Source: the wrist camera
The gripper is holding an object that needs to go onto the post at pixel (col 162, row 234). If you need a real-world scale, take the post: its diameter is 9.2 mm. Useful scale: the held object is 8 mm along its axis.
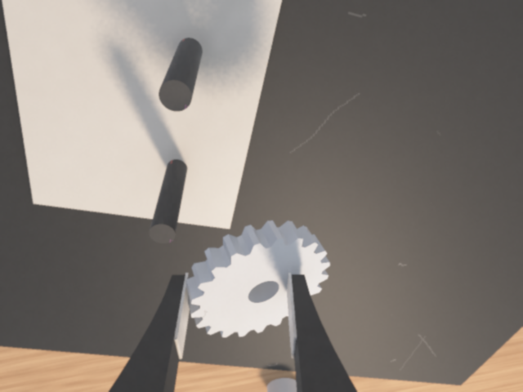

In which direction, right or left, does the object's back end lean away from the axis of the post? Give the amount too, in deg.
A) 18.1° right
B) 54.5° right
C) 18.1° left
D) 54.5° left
A

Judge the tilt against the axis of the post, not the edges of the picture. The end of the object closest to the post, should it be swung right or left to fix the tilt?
It should be swung right.

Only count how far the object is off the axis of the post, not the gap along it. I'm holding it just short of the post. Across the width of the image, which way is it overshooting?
To the right.

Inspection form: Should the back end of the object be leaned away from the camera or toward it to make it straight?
The back end should be leaned 1.9° toward the camera.
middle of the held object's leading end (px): (255, 273)
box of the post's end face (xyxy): [149, 224, 175, 243]
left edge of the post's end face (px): (149, 233)
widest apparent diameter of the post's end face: 26 px
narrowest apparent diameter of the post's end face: 19 px
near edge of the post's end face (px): (162, 224)
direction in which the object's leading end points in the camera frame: [-0.35, -0.61, 0.71]
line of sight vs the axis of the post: 42.9°
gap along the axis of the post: 16 mm
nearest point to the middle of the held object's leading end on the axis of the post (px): (154, 266)
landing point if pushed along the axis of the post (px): (253, 241)
